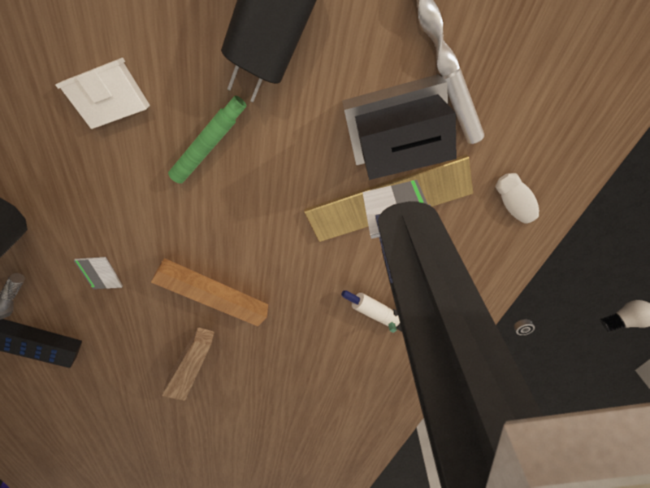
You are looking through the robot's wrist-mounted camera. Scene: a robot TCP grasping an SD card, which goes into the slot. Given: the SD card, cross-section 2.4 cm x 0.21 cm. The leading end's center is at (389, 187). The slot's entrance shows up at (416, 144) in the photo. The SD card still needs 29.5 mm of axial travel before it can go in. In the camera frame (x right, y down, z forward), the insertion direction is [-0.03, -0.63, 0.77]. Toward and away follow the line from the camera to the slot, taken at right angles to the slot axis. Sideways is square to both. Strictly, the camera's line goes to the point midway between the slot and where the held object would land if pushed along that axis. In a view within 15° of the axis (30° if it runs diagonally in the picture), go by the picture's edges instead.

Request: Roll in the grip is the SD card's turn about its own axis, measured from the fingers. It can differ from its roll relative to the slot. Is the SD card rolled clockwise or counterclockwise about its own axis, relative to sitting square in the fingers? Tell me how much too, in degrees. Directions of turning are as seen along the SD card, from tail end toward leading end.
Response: counterclockwise, 4 degrees
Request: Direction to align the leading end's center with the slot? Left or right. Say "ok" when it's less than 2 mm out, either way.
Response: right
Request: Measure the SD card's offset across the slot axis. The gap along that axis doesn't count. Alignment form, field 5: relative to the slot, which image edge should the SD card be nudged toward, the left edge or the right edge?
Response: Right edge
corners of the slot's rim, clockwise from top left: (391, 147), (441, 135), (441, 140), (391, 152)
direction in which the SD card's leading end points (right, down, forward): [0.00, -0.61, 0.79]
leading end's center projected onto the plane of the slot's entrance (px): (379, 158)
